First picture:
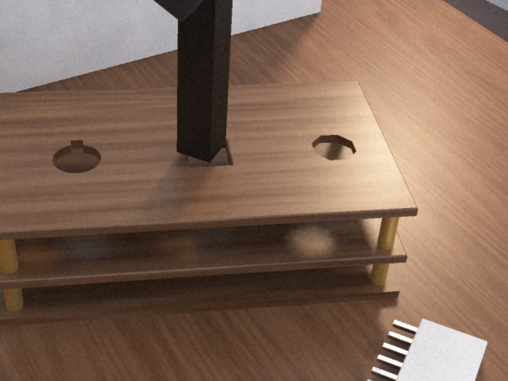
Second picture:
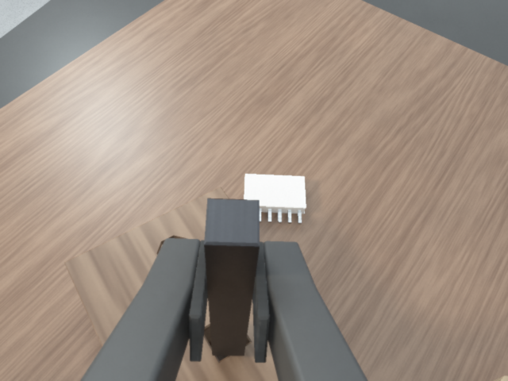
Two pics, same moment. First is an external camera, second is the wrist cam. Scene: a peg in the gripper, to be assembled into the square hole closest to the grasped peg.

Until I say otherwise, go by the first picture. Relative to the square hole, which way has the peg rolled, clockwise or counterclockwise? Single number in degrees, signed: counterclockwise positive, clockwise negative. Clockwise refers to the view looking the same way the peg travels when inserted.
-33
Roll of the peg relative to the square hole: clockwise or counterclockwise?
clockwise
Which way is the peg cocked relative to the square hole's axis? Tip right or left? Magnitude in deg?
0 degrees
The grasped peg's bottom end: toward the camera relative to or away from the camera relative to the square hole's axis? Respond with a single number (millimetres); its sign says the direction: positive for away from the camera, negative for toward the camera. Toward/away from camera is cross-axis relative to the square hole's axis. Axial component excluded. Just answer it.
0
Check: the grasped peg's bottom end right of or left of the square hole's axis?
left
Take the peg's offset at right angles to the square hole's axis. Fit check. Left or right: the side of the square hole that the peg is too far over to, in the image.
Left
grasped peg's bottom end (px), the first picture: [201, 149]
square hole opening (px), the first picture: [208, 152]
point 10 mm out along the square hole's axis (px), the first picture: [209, 125]
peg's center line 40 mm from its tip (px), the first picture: [204, 31]
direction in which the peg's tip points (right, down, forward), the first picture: [-0.06, 0.78, 0.62]
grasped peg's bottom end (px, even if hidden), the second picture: [228, 340]
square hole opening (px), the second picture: [225, 335]
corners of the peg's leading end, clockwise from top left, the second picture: [215, 325], [243, 326], [242, 354], [213, 354]
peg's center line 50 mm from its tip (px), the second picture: [230, 284]
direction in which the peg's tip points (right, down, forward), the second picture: [-0.06, 0.56, 0.83]
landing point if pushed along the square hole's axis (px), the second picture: [228, 341]
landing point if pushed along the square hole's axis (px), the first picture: [201, 152]
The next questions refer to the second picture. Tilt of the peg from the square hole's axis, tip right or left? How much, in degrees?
0 degrees
